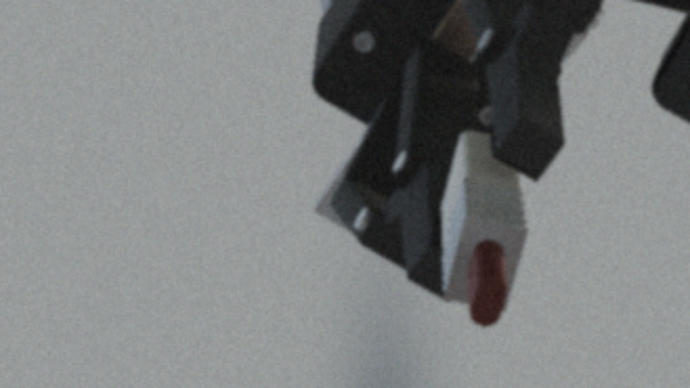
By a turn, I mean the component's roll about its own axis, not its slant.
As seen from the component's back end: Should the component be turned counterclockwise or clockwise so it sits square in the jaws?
Counterclockwise
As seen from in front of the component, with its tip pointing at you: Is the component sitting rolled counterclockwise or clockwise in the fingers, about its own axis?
Counterclockwise
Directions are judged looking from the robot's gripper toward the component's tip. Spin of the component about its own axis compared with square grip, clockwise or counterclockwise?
Clockwise
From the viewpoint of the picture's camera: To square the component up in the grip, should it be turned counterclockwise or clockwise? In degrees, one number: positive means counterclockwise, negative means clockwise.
-19.4
